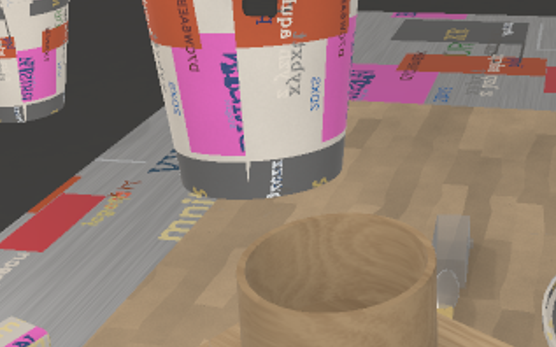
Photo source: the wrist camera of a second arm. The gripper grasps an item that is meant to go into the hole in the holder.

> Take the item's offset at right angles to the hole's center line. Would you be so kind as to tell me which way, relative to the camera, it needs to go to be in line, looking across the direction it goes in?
Toward the camera

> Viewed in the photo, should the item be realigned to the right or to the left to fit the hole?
Right

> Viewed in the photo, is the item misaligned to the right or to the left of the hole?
Left

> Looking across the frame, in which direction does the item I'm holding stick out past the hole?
To the left.

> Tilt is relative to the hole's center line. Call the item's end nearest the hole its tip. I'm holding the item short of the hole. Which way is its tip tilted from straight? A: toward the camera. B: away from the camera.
A
